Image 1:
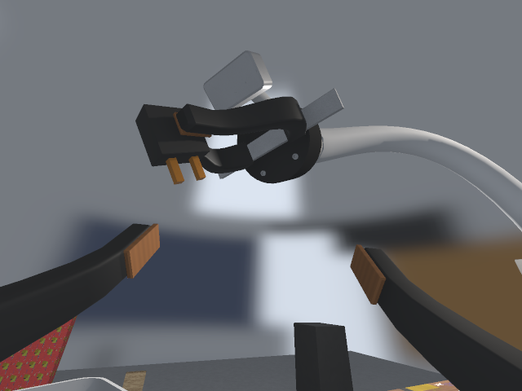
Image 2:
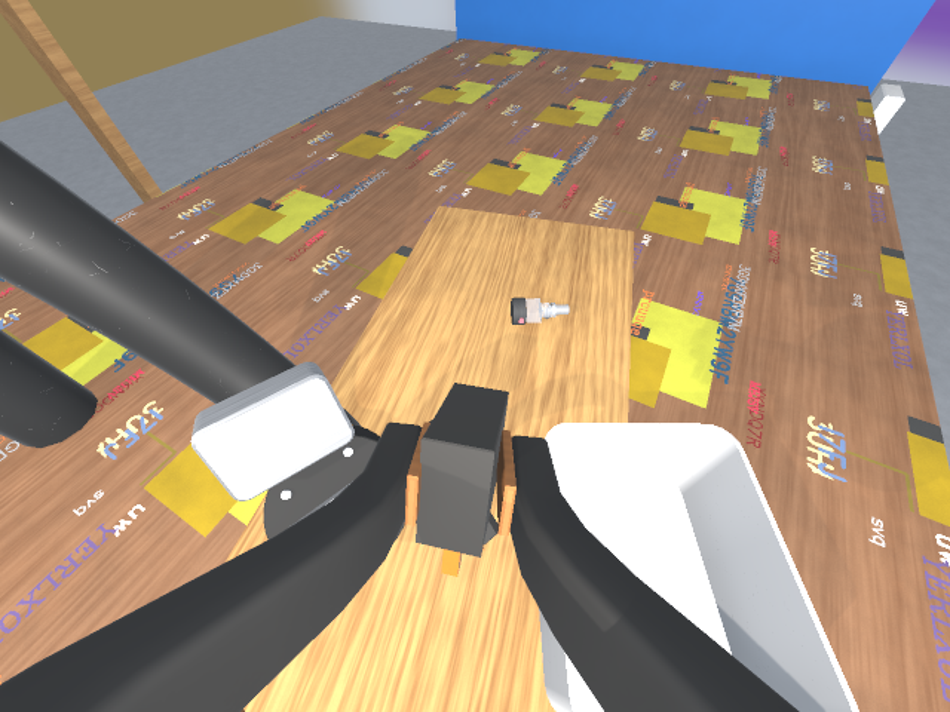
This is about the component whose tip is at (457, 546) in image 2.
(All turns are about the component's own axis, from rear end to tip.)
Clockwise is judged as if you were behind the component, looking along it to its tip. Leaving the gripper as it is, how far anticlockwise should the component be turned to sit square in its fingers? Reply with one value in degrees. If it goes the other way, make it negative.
8

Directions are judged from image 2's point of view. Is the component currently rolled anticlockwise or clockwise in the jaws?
Clockwise

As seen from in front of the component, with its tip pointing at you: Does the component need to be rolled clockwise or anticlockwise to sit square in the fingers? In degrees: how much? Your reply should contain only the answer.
Clockwise, 8 degrees

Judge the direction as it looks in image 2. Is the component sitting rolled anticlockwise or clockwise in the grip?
Clockwise
